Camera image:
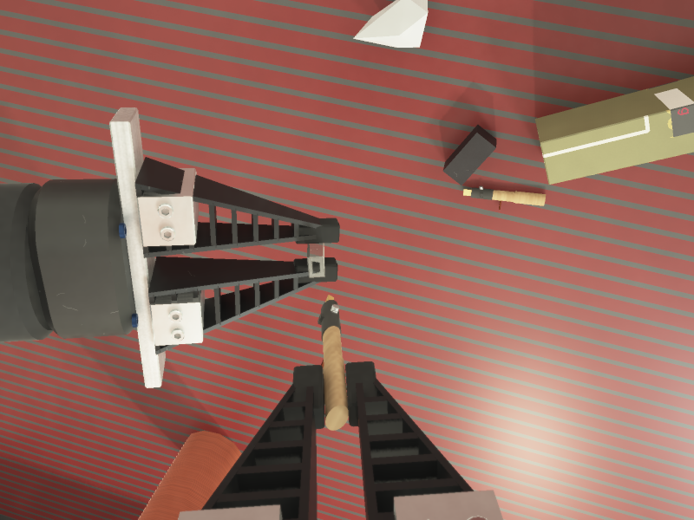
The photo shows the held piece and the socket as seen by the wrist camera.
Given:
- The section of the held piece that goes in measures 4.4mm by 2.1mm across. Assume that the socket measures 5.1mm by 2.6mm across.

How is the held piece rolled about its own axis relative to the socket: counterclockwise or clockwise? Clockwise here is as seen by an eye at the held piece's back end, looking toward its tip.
clockwise

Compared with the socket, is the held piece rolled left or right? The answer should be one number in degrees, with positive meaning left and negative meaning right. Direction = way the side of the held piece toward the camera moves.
-23.4

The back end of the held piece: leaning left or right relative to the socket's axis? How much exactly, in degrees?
right, 1.1°

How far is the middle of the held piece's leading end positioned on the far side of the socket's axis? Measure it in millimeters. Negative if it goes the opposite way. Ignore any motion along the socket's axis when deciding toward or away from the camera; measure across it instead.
-0.5
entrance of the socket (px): (315, 267)
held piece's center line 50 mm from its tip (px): (336, 410)
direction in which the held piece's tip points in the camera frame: [-0.06, -0.46, 0.89]
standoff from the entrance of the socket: 22.9 mm
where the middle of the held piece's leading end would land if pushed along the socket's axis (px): (327, 266)
